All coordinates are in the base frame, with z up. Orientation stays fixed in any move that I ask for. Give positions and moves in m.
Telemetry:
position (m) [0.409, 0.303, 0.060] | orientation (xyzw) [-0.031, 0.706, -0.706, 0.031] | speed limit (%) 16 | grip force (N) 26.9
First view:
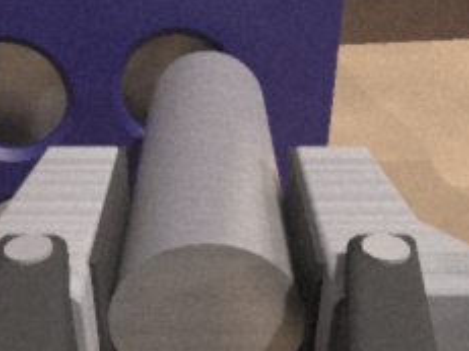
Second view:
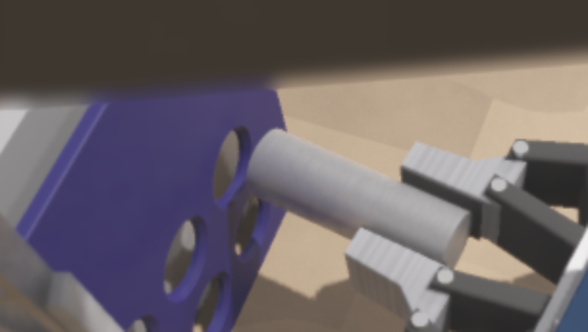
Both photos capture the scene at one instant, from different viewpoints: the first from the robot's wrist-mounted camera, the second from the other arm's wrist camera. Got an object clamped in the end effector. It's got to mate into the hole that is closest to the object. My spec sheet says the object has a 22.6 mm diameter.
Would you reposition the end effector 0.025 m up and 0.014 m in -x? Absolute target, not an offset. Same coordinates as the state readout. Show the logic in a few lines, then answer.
Now at [0.409, 0.303, 0.060]
Move by [-0.014, 0.000, 0.025]
x: 0.409 - 0.014 = 0.395
y: 0.303 + 0.000 = 0.303
z: 0.060 + 0.025 = 0.085
Answer: [0.395, 0.303, 0.085]
